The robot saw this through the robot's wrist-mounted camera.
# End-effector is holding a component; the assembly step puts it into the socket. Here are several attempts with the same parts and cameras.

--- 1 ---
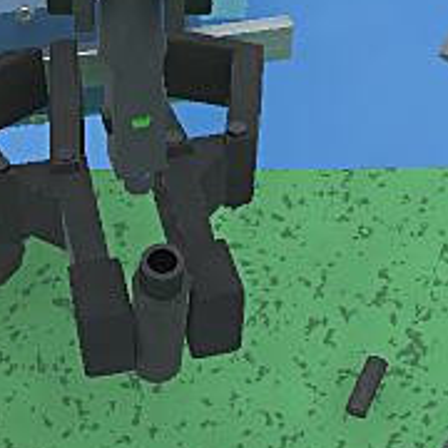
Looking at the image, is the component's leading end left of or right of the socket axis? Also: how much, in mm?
Left, 5 mm
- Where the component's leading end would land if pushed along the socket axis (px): (137, 243)

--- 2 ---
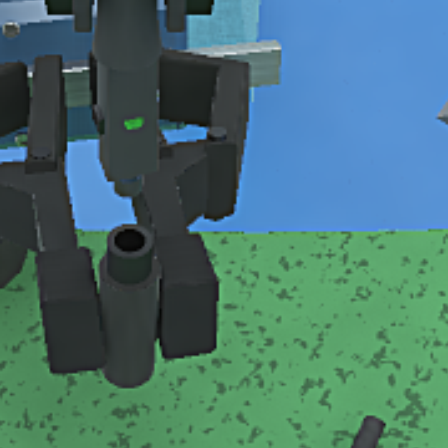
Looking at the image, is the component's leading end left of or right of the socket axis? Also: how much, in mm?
0 mm
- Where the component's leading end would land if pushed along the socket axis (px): (127, 227)

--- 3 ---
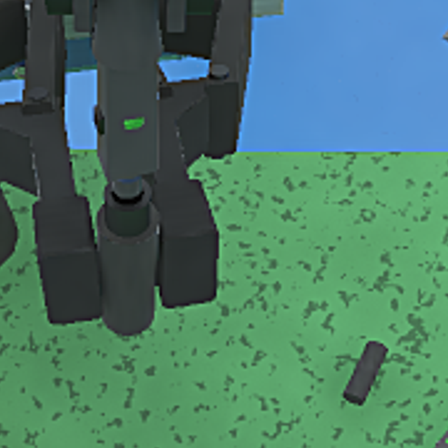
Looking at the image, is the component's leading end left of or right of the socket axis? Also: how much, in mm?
0 mm
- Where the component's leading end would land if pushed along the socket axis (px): (127, 192)

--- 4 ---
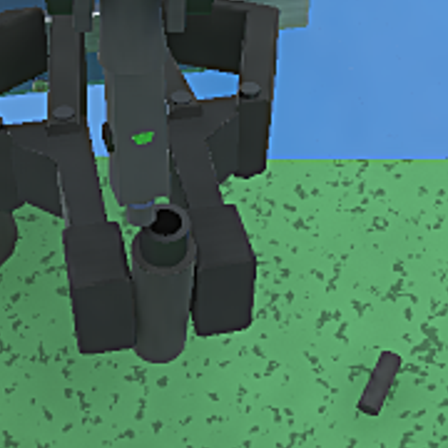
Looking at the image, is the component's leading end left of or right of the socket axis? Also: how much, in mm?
Left, 4 mm
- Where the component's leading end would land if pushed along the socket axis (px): (141, 219)

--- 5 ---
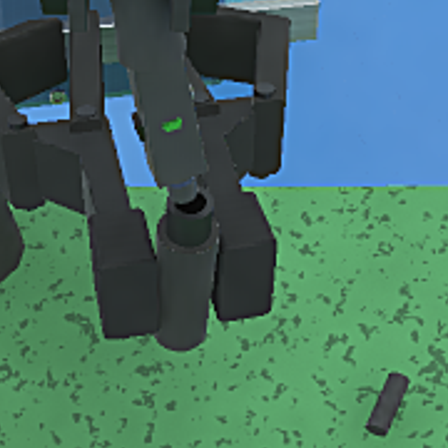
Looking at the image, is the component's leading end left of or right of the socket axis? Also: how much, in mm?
Left, 1 mm
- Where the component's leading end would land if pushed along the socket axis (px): (182, 203)

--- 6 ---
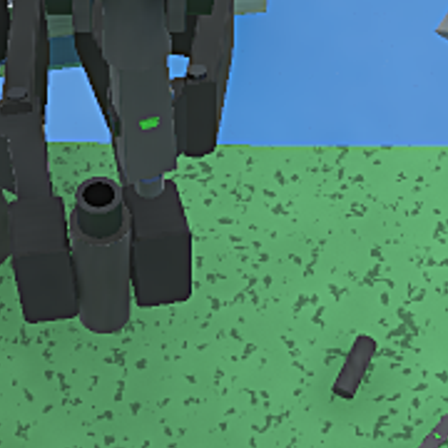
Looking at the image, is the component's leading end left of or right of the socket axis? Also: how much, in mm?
Right, 9 mm
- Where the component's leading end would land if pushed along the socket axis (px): (149, 197)

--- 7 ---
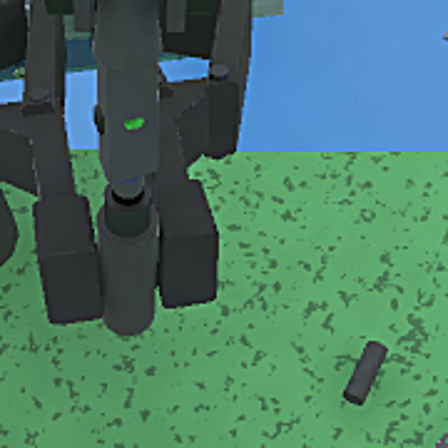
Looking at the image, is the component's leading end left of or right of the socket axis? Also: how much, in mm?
0 mm
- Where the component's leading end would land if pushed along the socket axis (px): (127, 193)

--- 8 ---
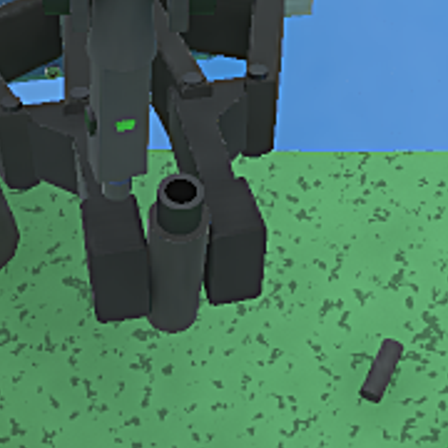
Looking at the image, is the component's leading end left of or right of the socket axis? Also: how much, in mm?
Left, 11 mm
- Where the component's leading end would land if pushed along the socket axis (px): (116, 197)
